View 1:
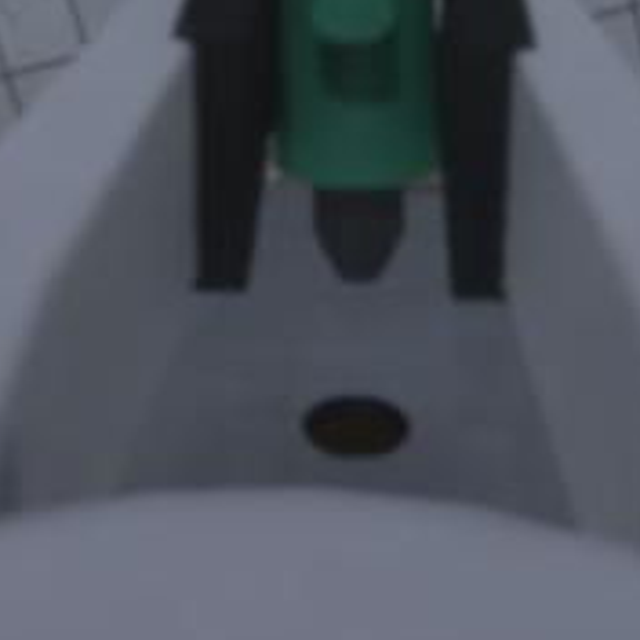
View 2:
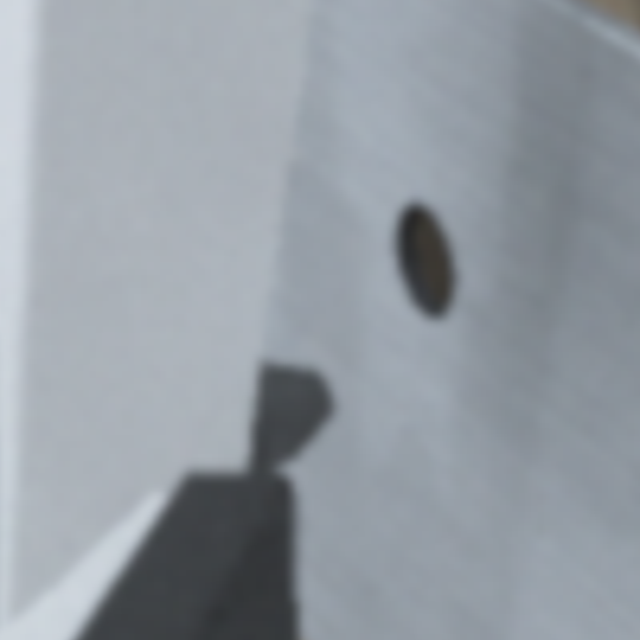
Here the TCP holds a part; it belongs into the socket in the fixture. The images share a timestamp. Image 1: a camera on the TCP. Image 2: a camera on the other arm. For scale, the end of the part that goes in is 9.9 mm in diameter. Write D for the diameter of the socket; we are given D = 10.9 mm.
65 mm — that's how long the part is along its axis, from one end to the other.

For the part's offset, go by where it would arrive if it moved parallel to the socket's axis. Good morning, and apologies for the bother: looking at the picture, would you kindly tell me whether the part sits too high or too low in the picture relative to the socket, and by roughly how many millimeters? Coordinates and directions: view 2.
Too low, by 9.8 mm
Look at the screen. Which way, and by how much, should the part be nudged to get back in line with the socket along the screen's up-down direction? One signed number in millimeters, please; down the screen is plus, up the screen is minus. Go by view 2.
-9.8 mm
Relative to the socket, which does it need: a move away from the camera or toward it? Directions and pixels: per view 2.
toward
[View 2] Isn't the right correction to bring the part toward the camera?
Yes
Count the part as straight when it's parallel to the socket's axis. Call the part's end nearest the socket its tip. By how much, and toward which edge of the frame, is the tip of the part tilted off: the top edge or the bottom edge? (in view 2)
5.8° toward the top edge
